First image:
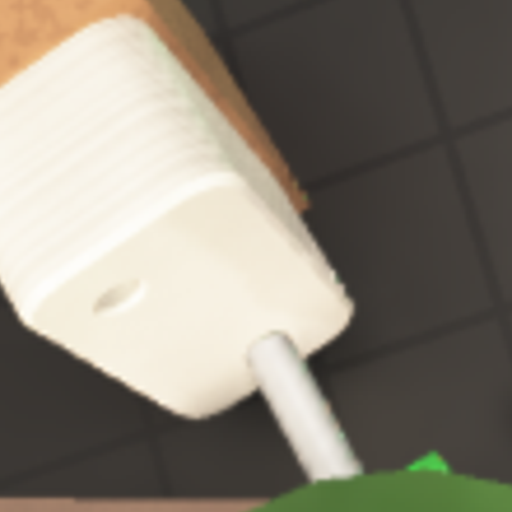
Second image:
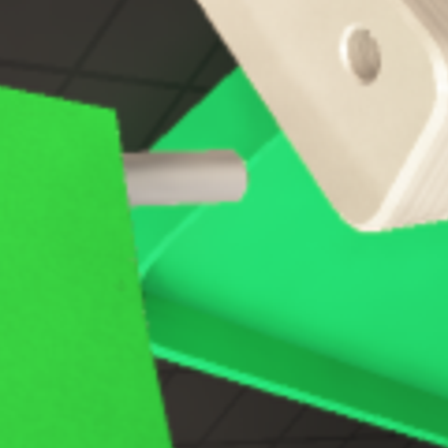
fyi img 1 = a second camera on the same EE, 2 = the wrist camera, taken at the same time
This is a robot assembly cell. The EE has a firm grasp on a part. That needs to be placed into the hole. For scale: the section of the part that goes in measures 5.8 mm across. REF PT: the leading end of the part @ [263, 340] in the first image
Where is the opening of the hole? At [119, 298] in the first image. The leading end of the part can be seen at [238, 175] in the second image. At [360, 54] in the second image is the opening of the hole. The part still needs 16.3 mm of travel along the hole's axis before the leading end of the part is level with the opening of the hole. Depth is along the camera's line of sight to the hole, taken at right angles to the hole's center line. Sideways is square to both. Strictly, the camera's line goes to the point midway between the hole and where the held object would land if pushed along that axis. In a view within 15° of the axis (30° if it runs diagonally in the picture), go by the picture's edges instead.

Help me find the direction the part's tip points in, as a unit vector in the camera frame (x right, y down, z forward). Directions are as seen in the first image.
[-0.46, -0.87, 0.15]

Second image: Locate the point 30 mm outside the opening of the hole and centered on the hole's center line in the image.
[155, 74]

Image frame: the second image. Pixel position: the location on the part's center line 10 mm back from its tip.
[167, 177]

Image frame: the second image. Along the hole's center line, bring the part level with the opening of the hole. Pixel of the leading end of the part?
[345, 160]

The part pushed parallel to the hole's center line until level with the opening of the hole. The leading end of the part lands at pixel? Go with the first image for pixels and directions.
[194, 225]

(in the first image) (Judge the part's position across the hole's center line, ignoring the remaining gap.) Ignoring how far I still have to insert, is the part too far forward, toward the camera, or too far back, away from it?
It's too far forward.

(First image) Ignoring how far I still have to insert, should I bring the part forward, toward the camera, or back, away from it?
I should bring it back.
